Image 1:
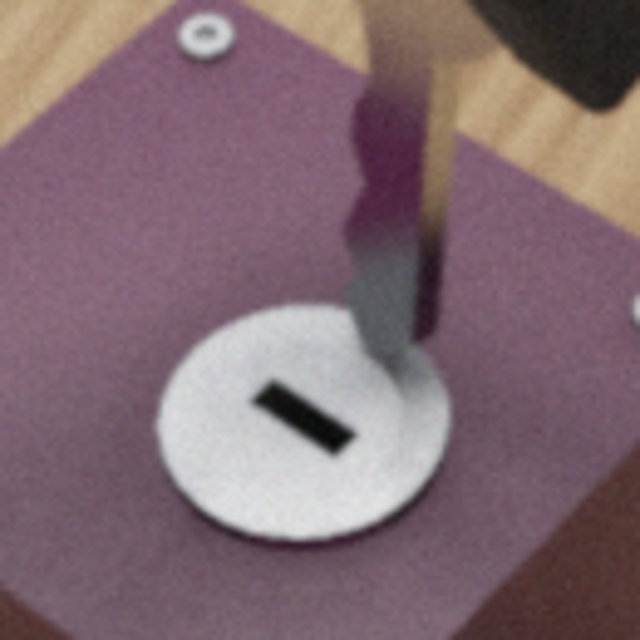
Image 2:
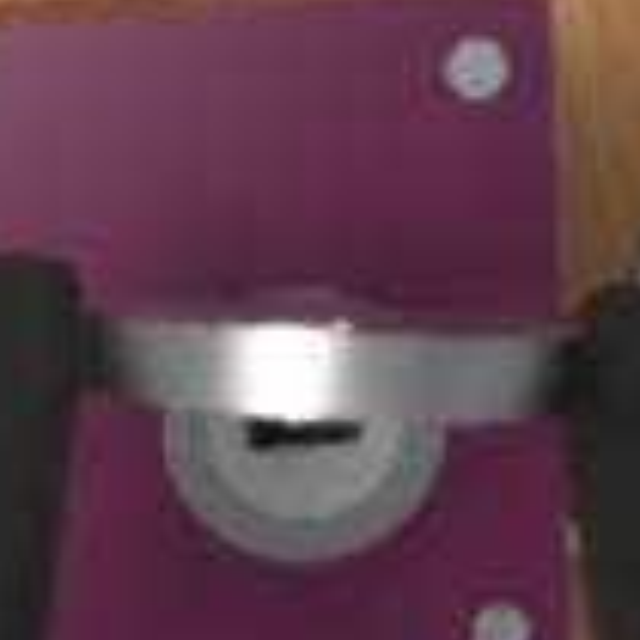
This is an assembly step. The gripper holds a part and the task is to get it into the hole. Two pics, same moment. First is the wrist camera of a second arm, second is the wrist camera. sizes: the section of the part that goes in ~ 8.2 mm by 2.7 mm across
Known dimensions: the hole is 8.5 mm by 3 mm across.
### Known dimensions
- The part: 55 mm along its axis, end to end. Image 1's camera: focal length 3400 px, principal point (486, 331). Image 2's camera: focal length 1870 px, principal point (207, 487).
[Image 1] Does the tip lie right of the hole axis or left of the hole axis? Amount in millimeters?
right, 6 mm

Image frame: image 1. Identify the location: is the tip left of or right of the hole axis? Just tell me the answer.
right

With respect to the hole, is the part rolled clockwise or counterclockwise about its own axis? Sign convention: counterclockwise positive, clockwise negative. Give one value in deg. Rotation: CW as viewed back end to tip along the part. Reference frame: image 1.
-8

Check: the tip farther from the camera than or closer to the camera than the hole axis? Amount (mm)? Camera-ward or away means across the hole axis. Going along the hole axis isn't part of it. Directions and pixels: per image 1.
farther, 6 mm

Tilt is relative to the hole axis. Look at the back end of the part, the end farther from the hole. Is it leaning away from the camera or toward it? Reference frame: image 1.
Away

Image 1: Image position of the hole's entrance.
(304, 418)

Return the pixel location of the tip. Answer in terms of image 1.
(383, 340)

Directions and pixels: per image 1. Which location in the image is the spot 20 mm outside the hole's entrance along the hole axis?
(287, 240)

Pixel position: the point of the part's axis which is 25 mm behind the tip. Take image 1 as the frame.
(402, 77)

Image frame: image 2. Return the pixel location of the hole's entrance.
(304, 427)

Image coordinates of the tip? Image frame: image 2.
(297, 309)

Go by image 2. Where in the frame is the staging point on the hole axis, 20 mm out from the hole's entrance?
(325, 512)

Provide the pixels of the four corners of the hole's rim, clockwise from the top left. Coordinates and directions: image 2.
(245, 412), (361, 402), (363, 441), (248, 451)

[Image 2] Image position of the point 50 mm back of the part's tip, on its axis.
(334, 367)

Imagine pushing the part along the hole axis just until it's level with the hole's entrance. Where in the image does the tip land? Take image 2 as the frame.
(296, 308)

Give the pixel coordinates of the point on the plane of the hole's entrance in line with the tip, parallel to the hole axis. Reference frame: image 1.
(384, 343)

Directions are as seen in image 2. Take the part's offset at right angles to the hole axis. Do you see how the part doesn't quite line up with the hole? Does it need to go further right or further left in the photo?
It needs to go further right.

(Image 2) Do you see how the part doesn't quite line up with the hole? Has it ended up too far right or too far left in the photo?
It's ended up too far left.
